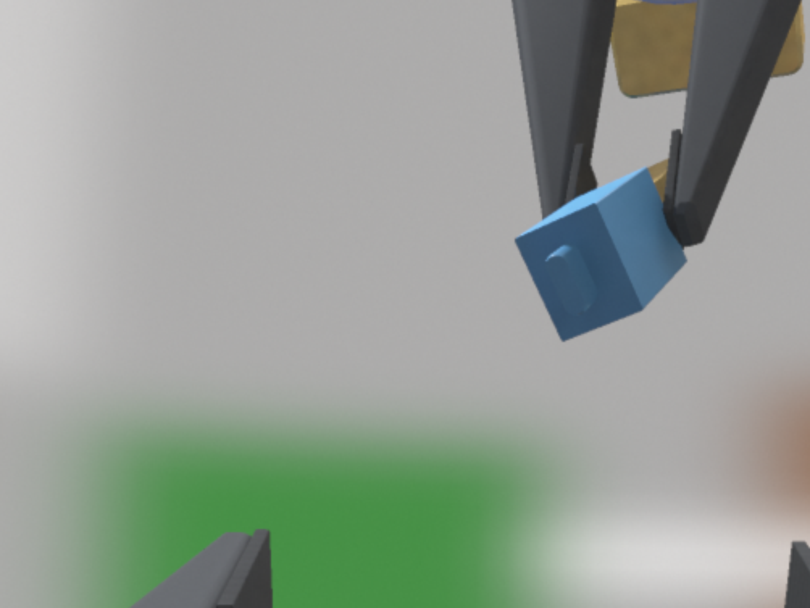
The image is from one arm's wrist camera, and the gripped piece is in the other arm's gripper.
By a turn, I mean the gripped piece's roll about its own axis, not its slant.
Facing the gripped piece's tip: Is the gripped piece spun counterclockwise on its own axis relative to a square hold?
Yes
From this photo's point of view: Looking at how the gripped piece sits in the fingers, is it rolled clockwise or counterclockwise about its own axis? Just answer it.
Counterclockwise
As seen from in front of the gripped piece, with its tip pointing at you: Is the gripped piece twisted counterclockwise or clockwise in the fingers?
Counterclockwise
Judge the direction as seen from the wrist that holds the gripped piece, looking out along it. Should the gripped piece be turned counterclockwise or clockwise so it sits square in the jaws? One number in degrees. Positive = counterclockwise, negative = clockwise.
+16
